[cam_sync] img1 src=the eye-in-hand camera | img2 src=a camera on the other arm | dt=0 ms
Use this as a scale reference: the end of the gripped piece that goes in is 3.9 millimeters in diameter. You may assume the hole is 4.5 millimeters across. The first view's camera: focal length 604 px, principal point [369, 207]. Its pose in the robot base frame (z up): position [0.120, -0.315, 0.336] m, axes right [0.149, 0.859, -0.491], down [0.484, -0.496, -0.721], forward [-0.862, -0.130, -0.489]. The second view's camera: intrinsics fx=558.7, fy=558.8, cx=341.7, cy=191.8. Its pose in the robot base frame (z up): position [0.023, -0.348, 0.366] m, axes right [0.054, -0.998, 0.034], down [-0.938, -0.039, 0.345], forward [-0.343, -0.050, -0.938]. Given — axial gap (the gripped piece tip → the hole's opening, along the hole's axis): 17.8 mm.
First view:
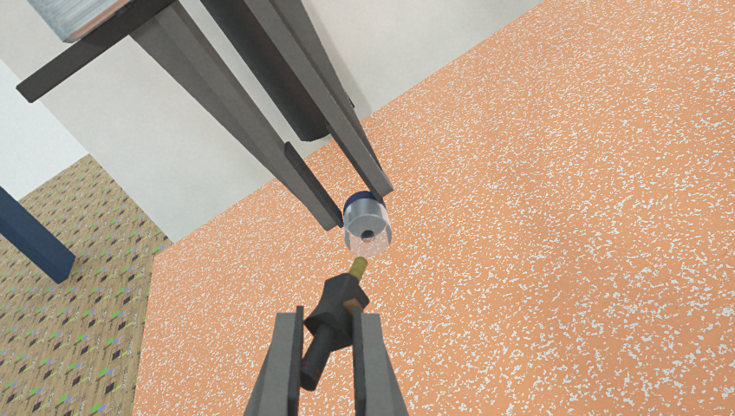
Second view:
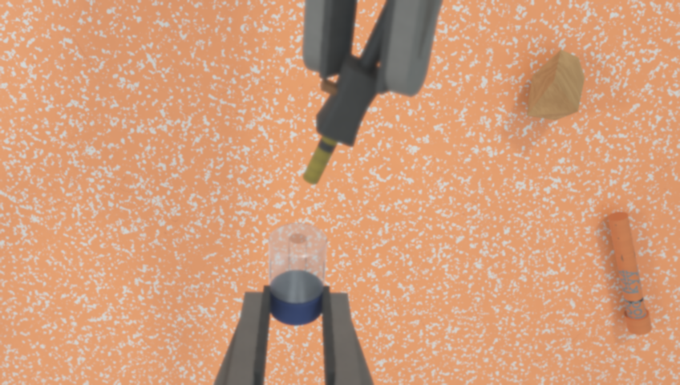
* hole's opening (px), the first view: [368, 236]
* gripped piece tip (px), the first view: [361, 261]
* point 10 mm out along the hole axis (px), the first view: [370, 249]
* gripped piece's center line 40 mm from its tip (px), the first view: [313, 364]
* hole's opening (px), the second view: [297, 238]
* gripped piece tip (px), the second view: [310, 179]
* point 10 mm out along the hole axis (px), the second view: [298, 204]
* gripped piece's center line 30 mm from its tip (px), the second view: [366, 65]
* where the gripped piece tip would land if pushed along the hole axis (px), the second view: [307, 242]
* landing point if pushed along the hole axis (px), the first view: [358, 237]
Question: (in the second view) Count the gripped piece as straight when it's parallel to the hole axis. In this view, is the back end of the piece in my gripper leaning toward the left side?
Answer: No
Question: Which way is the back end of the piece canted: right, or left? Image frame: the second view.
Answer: It's canted right.
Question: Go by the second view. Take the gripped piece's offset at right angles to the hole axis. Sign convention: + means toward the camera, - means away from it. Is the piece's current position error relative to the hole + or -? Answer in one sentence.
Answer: The error is +.
